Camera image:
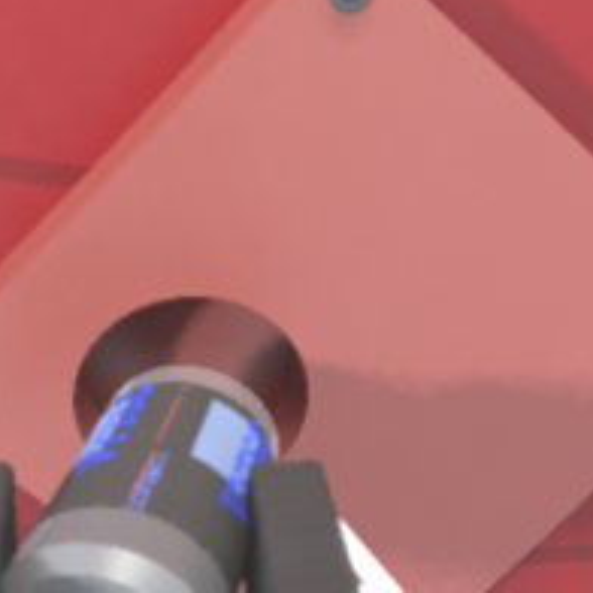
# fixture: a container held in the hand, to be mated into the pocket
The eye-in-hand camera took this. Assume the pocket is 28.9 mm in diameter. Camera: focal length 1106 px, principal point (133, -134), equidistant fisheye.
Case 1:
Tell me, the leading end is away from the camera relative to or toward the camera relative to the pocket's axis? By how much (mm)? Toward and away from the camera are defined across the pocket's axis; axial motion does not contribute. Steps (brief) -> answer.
Leading end at (193, 434), pocket at (191, 401)
Gap along the axis ≈ 5.5 mm
Pushed straight in, it lands at (191, 412)
Its miss has a component of 10.8 px away from the camera
Scale that way ≈ 6.96 px/mm
Offset = 10.8 / 6.96 = 1.6 mm
So: Away, 1.6 mm
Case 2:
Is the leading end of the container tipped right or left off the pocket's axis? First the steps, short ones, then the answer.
Leading end at (193, 434)
20 mm back along its center line: (152, 526)
If it were straight, that would be at (203, 525)
The difference has a component of 50.7 px left
At about 9.87 px/mm, that's 50.7 / 9.87 = 5.1 mm
Its back end leans asin(5.1 / 20) = 15° that way, so its leading end points right
So: Right
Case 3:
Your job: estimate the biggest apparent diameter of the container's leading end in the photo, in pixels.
140 px
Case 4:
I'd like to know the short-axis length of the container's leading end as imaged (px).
115 px
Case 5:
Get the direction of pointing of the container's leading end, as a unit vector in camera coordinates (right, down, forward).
[0.26, -0.02, 0.97]
